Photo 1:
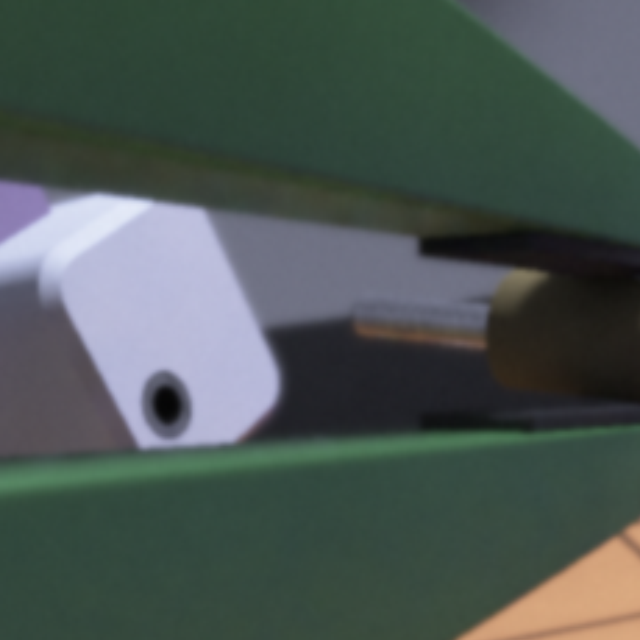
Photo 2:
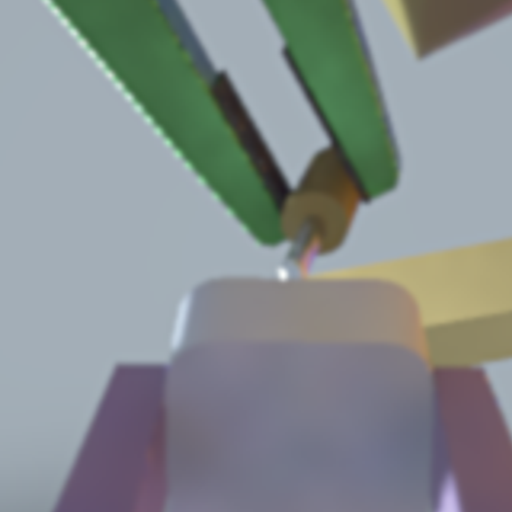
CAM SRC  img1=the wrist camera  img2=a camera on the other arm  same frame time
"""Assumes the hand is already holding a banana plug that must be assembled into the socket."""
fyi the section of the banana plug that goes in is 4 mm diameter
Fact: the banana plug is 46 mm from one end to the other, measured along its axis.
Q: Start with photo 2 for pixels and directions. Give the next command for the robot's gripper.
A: Tilt the banana plug's back end 10.6° to the left and 5.4° away from the viewer, pivoting on its leading end. Move the banana plug 6.1 mm to the right and 2.2 mm toward the viewer. Then guide it straight in.
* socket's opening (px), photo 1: (166, 405)
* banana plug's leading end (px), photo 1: (359, 313)
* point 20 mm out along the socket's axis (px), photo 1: (309, 386)
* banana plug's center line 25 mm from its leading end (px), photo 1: (583, 336)
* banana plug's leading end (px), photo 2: (293, 273)
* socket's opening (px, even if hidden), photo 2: (339, 330)
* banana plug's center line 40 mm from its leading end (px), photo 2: (338, 173)
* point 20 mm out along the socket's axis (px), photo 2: (336, 277)
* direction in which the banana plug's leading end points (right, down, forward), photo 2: [-0.20, 0.42, -0.89]
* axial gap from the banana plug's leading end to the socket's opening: 27.8 mm
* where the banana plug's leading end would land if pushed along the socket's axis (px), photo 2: (291, 347)
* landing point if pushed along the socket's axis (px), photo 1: (154, 346)

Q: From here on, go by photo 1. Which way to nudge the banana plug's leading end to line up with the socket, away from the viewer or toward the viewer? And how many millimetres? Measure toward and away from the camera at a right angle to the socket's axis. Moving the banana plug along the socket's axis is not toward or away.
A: away, 0.2 mm
